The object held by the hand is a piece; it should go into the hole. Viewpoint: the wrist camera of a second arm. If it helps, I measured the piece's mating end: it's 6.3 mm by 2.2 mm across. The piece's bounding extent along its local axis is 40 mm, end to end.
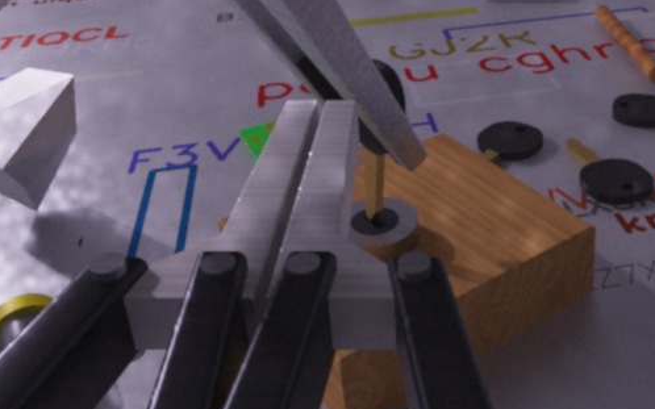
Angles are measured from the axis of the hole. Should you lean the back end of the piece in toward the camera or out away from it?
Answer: toward
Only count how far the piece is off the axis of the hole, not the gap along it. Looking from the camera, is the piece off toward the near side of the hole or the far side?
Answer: Far side
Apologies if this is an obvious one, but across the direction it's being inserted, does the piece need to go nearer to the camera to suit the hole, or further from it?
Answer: nearer
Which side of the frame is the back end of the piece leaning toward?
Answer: Right
